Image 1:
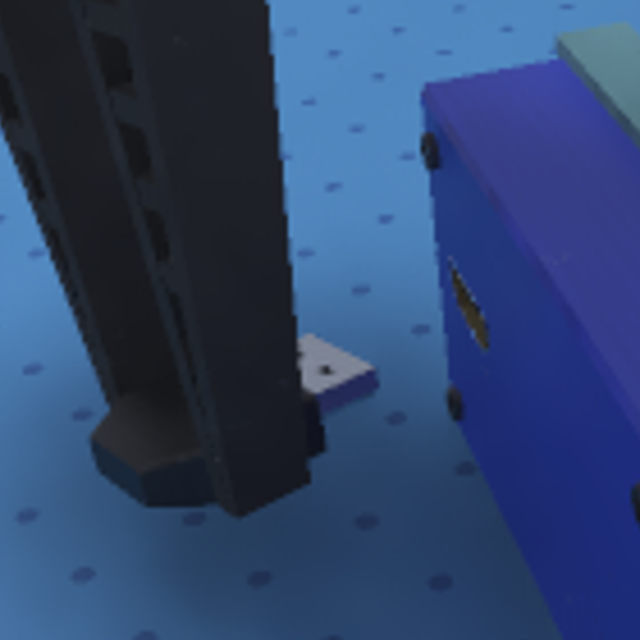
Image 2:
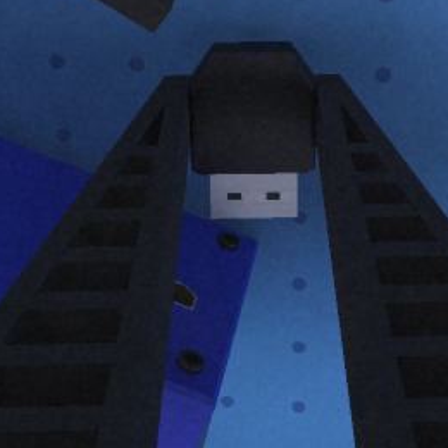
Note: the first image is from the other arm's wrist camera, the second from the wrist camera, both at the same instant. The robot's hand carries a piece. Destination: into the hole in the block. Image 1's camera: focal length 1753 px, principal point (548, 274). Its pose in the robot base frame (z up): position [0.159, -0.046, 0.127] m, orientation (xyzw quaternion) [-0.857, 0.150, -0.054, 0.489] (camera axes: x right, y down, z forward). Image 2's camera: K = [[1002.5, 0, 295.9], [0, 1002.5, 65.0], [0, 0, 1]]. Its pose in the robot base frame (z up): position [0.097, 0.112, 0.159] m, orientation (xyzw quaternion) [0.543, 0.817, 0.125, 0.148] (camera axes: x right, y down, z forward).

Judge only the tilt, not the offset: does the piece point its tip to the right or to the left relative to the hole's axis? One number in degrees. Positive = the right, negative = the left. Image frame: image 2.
21
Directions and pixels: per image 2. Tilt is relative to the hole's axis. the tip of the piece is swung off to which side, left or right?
right
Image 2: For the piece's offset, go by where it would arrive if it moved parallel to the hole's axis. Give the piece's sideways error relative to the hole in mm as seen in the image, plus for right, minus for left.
+10.6 mm
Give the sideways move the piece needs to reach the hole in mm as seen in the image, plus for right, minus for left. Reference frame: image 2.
-10.6 mm
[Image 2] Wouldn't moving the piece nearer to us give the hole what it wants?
Yes
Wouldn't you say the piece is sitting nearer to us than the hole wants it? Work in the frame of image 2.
No
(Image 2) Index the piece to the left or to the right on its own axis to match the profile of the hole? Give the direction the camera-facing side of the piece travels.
left
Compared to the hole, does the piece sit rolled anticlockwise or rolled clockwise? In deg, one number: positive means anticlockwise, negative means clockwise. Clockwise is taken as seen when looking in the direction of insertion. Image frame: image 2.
9
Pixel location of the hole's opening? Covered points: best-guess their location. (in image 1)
(469, 309)
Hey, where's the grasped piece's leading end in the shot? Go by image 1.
(346, 366)
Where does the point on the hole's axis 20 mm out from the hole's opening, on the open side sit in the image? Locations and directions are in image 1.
(287, 349)
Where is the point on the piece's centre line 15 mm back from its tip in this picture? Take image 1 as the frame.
(233, 418)
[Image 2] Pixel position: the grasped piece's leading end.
(253, 212)
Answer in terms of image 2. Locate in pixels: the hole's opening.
(152, 283)
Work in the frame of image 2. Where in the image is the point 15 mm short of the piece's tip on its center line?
(253, 130)
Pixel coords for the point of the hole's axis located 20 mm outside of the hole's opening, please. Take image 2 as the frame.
(194, 182)
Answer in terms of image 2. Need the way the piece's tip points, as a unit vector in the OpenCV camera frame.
[-0.01, 0.93, 0.38]
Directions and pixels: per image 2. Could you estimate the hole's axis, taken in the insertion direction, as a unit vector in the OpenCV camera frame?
[-0.37, 0.85, 0.38]
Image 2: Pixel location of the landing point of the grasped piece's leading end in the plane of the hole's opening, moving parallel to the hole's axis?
(228, 270)
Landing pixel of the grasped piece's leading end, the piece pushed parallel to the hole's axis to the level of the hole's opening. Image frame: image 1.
(451, 343)
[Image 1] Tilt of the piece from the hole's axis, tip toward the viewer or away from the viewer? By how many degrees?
18 degrees away
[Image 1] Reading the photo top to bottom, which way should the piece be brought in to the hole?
Toward the top
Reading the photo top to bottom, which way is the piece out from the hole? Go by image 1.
Toward the bottom
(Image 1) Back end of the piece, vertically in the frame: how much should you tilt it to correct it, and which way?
11°, up
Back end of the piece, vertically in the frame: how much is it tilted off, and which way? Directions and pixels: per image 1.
11°, down
